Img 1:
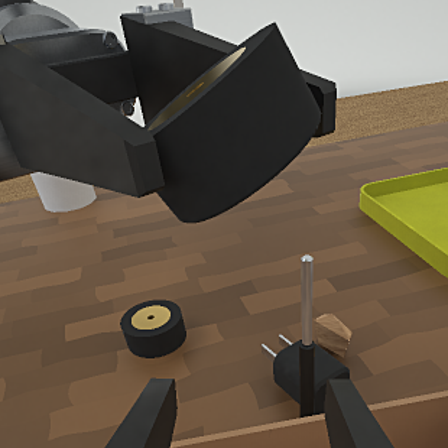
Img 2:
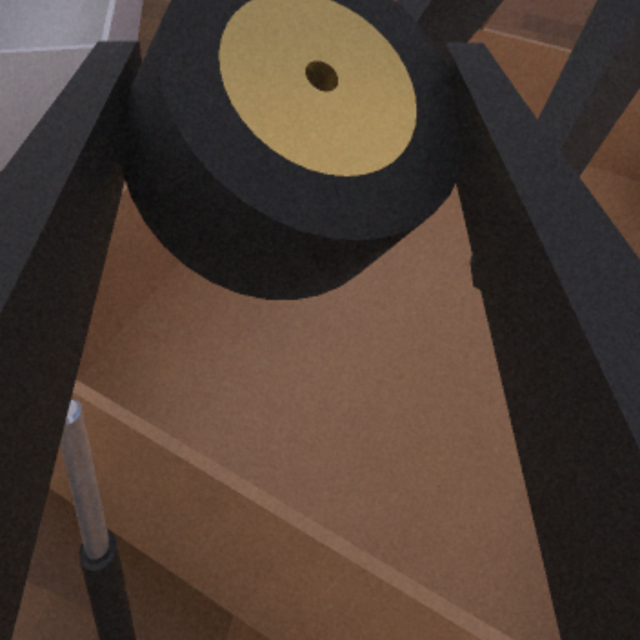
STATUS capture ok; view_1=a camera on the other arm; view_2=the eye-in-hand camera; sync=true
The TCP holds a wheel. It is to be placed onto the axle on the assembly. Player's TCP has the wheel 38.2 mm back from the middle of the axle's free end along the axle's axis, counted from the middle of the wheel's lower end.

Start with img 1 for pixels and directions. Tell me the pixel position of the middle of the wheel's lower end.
(246, 167)
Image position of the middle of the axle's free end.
(307, 257)
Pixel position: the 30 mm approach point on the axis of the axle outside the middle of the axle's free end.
(307, 161)
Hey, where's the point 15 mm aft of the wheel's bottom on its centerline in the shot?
(204, 103)
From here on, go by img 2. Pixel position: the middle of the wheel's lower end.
(264, 151)
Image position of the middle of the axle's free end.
(66, 409)
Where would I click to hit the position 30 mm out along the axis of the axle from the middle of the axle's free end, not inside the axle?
(32, 258)
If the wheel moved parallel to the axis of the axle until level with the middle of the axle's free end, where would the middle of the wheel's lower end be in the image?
(267, 343)
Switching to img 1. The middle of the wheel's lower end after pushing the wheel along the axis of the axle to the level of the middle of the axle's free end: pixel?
(259, 306)
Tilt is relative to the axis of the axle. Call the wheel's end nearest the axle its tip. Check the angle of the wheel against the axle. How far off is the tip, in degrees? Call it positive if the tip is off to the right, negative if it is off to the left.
+29°
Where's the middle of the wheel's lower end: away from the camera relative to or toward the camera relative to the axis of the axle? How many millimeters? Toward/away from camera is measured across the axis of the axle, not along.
Toward, 26 mm
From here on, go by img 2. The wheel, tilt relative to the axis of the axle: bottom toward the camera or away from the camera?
Away
